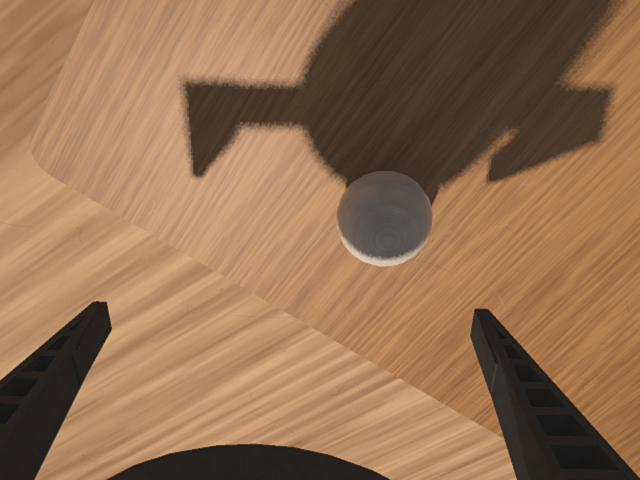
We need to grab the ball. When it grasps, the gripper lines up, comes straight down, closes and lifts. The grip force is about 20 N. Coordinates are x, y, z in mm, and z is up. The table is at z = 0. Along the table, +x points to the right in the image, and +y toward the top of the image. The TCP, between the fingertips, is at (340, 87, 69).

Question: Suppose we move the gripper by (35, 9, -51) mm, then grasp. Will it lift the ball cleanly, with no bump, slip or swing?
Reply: Yes

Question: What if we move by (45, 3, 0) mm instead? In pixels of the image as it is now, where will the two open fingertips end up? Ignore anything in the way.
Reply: (263, 309) and (631, 317)

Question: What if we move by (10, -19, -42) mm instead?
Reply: (183, 292) and (468, 298)
